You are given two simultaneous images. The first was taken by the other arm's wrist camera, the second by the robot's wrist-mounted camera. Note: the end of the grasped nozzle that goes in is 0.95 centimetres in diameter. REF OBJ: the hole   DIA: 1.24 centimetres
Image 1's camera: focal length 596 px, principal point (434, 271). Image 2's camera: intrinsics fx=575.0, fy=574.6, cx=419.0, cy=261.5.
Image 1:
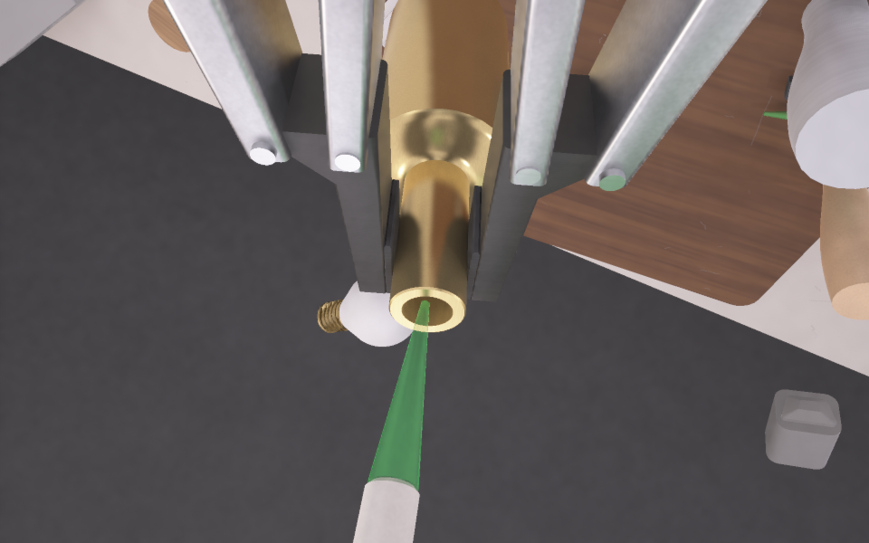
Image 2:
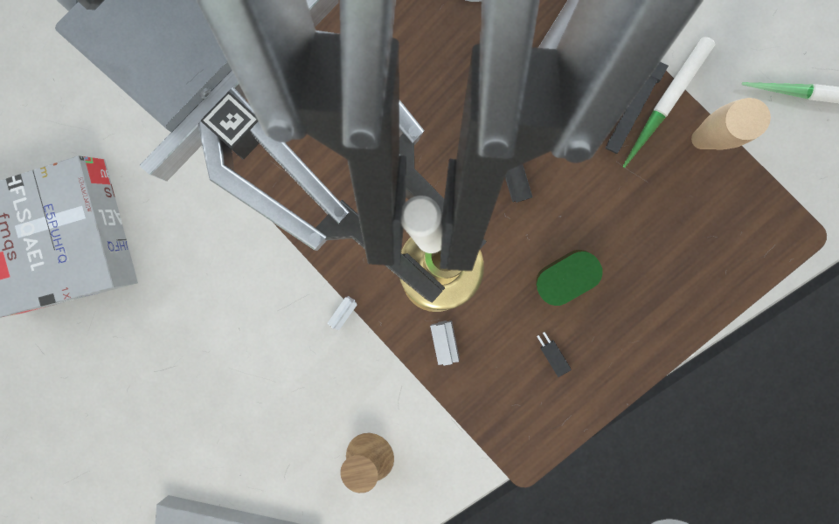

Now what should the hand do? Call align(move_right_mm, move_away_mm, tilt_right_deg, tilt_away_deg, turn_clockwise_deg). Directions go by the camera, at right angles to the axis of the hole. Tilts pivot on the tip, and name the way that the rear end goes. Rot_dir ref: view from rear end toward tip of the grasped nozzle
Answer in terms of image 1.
align(0.6, 5.2, 4, 2, 0)
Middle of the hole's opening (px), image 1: (427, 311)
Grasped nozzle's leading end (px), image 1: (425, 303)
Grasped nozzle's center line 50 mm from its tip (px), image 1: (386, 525)
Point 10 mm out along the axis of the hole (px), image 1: (424, 347)
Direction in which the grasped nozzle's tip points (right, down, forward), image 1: [0.13, -0.75, 0.64]
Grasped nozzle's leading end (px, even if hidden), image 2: (436, 248)
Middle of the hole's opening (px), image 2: (446, 256)
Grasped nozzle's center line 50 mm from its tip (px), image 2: (430, 236)
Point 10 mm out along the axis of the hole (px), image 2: (447, 253)
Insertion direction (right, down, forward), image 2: [-0.01, 0.10, 1.00]
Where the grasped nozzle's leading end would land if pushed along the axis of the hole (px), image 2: (435, 249)
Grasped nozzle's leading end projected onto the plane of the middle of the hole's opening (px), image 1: (425, 298)
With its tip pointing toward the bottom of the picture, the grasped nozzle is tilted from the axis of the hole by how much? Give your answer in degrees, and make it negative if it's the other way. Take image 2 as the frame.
-2.2
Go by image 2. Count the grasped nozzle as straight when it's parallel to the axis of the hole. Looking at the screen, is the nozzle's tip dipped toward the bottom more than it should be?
No
